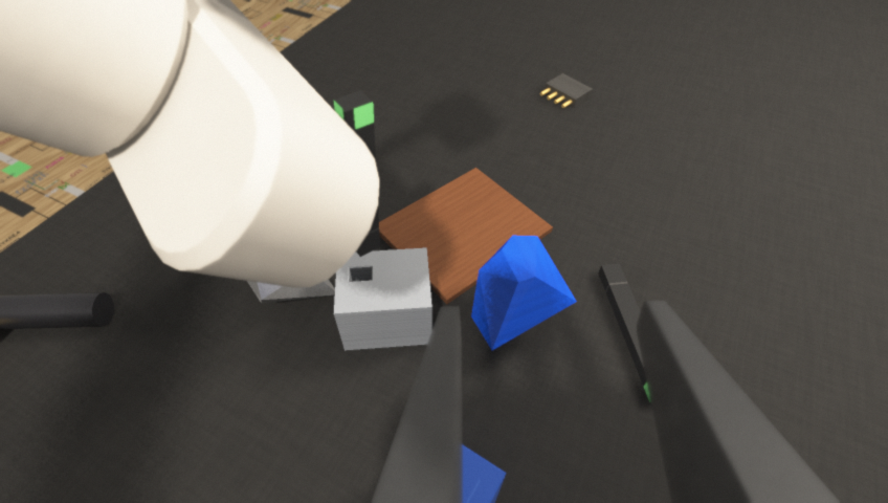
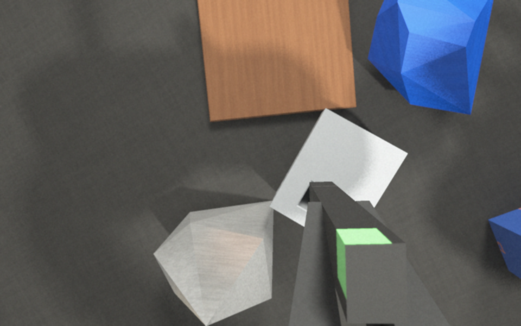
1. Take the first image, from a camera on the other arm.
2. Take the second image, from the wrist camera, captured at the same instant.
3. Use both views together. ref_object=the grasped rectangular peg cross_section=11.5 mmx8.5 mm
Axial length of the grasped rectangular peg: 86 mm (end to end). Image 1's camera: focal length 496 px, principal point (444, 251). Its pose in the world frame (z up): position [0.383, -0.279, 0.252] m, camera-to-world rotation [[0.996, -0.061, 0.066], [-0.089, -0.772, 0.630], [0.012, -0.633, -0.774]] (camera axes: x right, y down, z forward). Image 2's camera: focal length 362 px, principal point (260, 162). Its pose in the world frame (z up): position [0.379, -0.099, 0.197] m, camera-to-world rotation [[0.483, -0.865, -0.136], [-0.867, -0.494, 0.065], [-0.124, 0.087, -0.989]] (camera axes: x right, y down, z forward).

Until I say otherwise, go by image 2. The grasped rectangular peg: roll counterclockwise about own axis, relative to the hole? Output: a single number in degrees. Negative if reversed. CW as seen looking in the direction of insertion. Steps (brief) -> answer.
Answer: Across its leading end, its midline runs from (309, 197) to (332, 196)
Matched to the hole, that would run from (311, 191) to (330, 202)
So it's rolled about 32° counterclockwise
=> 32
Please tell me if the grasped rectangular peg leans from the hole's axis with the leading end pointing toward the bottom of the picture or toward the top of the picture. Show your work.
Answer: Leading end at (321, 196)
50 mm back along its center line: (340, 226)
If it were straight, that would be at (329, 234)
The difference has a component of 7.4 px toward the top of the picture
At about 4.07 px/mm, that's 7.4 / 4.07 = 1.8 mm
Its back end leans asin(1.8 / 50) = 2° that way, so its leading end points toward the bottom of the picture
=> Down
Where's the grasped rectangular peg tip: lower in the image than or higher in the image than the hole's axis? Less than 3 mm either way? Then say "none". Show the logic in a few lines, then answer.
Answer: Leading end at (321, 196), hole at (313, 198)
Gap along the axis ≈ 21.6 mm
Pushed straight in, it lands at (318, 188)
Its miss has a component of 10.9 px toward the top of the picture
Scale that way ≈ 2.26 px/mm
Offset = 10.9 / 2.26 = 4.8 mm
=> Higher
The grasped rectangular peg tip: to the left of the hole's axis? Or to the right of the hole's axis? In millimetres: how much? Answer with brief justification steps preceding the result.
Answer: Leading end at (321, 196), hole at (313, 198)
Gap along the axis ≈ 21.6 mm
Pushed straight in, it lands at (318, 188)
Its miss has a component of 5.1 px right
Scale that way ≈ 2.31 px/mm
Offset = 5.1 / 2.31 = 2.2 mm
=> 2.2 mm right
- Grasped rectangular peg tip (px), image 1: (365, 246)
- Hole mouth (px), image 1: (360, 273)
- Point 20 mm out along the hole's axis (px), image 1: (355, 249)
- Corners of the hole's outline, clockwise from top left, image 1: (349, 267), (371, 266), (371, 279), (348, 281)
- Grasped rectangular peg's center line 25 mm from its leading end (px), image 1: (363, 212)
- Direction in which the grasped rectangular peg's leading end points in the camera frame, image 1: [-0.07, 0.62, 0.78]
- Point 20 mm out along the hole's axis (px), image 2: (314, 208)
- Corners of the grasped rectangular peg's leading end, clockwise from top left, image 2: (309, 182), (331, 181), (332, 211), (310, 212)
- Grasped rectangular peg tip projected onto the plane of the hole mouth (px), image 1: (370, 272)
